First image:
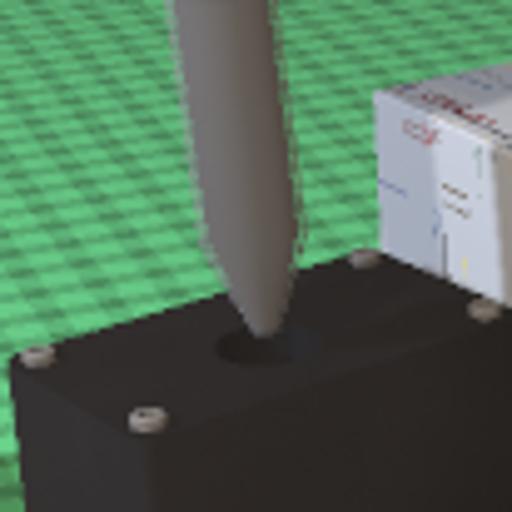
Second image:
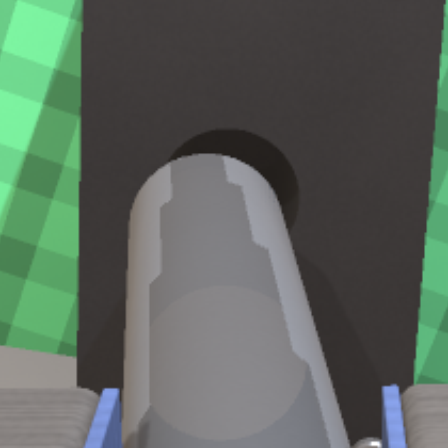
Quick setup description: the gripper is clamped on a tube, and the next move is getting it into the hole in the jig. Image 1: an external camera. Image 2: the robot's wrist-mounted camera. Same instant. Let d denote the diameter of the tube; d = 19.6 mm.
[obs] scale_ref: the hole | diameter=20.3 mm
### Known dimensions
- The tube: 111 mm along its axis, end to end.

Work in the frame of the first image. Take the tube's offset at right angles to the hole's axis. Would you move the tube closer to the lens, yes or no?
No
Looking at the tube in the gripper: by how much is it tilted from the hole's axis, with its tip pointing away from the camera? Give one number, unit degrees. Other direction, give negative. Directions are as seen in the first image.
-5
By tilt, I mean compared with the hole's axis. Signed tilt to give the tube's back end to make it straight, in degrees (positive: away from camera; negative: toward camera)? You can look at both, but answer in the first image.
-5°
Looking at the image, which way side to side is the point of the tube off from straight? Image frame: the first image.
Right
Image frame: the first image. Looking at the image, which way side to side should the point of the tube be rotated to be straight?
Left
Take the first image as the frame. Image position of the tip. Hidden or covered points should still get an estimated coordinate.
x=266, y=332
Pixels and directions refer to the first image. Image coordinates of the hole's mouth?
x=267, y=344
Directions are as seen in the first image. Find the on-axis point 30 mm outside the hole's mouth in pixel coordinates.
x=256, y=191
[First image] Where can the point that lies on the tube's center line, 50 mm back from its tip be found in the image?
x=229, y=63
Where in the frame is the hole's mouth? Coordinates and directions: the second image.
x=228, y=197
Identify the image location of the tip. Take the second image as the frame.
x=201, y=188
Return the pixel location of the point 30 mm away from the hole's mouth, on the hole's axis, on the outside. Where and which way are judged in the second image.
x=214, y=267
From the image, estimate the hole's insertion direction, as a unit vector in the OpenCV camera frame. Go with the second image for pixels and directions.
[-0.01, -0.28, 0.96]
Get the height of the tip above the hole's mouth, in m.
0.0043 m
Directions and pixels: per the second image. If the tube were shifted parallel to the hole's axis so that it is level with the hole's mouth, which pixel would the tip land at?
x=203, y=180
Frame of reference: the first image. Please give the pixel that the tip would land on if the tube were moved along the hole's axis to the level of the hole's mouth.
x=268, y=353
